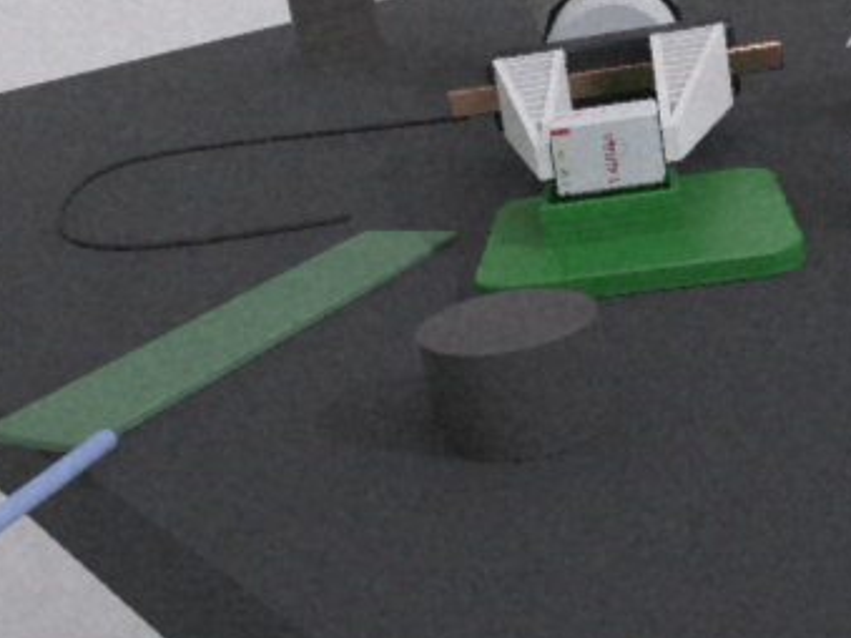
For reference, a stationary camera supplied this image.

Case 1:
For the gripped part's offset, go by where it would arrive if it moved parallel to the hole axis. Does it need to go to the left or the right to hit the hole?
left
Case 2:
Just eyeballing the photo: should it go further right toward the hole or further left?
It should go further left.
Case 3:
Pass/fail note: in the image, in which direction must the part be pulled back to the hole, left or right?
Left
